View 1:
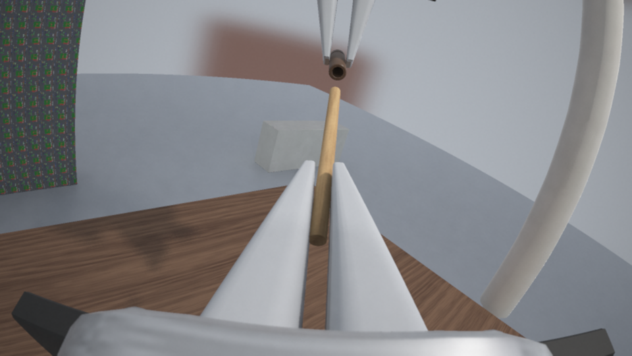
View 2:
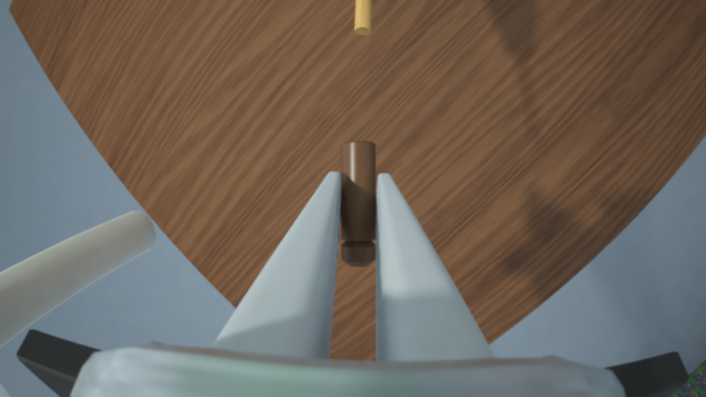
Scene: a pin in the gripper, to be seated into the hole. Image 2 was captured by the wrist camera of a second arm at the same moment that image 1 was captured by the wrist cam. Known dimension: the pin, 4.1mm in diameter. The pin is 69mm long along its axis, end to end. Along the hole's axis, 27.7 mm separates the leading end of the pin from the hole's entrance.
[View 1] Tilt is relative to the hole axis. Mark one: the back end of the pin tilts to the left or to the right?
left
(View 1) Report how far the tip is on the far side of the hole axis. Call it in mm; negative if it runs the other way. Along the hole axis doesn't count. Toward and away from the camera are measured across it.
-1.2
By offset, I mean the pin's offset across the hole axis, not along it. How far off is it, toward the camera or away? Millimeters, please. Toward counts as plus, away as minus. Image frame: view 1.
+1.2 mm
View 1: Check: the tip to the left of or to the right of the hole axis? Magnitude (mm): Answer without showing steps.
1.1 mm left
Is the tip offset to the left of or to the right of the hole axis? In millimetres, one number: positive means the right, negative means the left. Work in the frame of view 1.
-1.1
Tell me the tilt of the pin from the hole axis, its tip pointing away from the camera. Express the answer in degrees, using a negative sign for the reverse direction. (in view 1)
-6
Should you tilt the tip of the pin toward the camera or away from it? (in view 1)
away
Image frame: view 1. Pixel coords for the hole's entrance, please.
(337, 72)
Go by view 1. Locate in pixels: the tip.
(335, 91)
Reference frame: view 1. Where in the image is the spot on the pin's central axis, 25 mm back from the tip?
(330, 127)
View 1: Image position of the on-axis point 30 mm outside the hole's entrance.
(338, 96)
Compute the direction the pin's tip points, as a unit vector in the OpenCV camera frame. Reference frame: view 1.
[0.10, -0.66, 0.74]
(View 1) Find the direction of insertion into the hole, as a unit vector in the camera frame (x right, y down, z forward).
[0.05, -0.59, 0.81]
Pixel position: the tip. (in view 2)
(362, 31)
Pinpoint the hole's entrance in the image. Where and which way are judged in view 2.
(358, 143)
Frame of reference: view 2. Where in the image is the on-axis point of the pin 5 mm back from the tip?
(363, 14)
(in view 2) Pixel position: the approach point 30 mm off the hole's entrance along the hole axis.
(357, 25)
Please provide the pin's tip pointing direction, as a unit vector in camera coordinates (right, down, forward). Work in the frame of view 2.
[-0.04, 1.00, -0.08]
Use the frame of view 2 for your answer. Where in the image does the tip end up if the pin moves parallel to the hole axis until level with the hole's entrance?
(363, 142)
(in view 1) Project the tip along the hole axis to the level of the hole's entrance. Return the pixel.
(335, 69)
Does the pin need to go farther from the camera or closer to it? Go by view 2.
Farther from the camera, by 1.1 mm.
